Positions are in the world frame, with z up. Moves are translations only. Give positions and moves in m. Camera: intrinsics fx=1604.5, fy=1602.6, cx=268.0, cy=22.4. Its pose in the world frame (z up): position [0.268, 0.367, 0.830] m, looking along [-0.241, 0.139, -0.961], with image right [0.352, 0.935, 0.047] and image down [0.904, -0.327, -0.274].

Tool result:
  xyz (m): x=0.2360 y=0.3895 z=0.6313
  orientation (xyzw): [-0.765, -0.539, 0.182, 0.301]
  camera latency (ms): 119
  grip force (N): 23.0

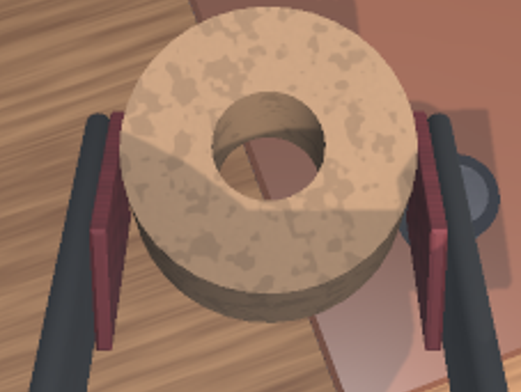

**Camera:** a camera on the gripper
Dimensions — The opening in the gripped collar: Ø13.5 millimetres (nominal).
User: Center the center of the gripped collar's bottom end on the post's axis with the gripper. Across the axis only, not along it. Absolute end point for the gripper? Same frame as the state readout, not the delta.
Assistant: x=0.2442 y=0.4152 z=0.6313
